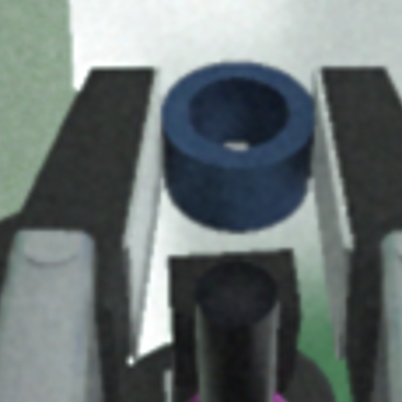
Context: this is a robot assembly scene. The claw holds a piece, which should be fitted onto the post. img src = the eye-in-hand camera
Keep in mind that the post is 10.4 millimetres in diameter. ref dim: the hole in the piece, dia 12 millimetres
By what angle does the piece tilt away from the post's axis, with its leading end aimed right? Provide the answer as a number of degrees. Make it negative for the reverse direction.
-0.9
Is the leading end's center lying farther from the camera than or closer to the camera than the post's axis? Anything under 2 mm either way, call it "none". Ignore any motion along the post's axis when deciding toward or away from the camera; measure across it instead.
Farther
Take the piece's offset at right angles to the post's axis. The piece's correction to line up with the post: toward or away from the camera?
Toward
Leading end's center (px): (236, 179)
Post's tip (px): (236, 292)
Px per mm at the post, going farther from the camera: 6.3
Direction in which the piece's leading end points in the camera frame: [-0.02, 0.82, 0.58]
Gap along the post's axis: 9 mm
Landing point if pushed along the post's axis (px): (236, 228)
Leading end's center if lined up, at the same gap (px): (236, 244)
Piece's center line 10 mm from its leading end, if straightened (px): (236, 120)
